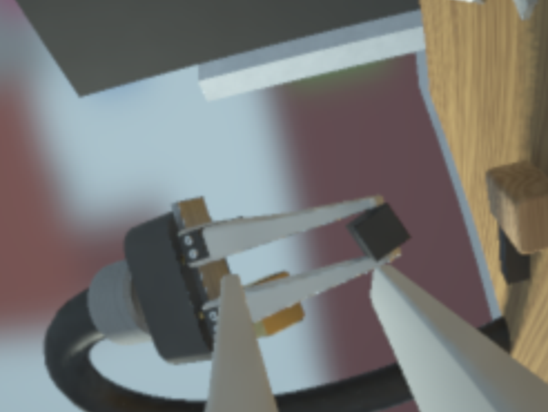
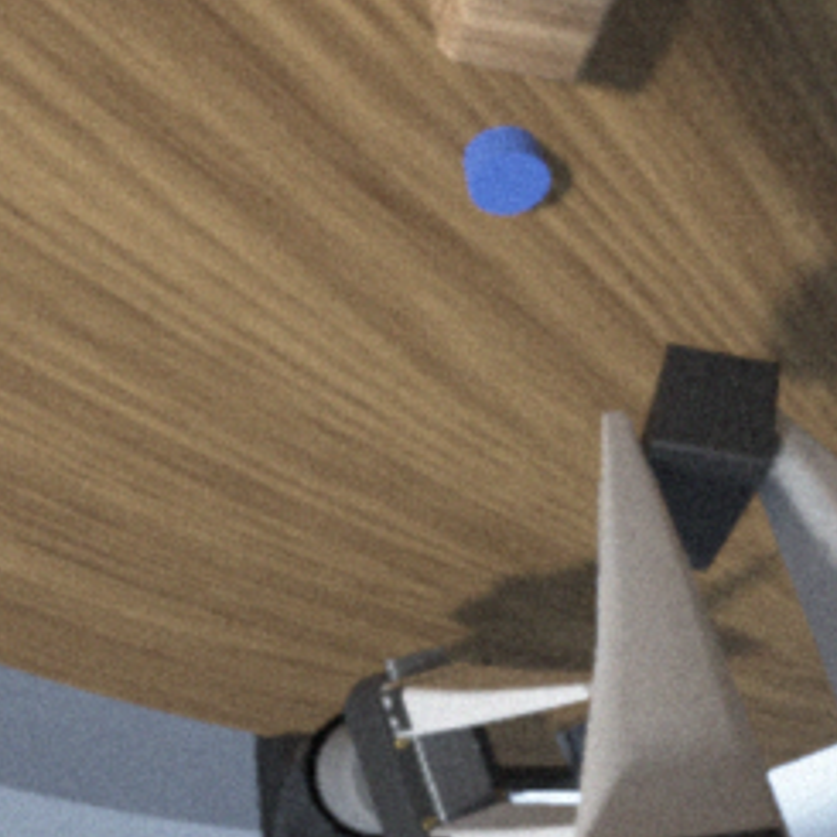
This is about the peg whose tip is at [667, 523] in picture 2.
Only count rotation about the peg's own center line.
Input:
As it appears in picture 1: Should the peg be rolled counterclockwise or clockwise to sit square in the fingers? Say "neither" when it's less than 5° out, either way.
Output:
Clockwise
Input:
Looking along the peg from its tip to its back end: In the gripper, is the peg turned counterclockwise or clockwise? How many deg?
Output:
15° counterclockwise
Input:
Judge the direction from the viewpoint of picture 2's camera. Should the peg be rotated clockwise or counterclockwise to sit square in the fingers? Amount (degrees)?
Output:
15° counterclockwise
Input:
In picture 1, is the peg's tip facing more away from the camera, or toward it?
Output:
Toward
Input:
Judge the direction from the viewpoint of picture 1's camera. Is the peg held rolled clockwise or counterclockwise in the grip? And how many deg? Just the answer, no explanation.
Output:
15° counterclockwise
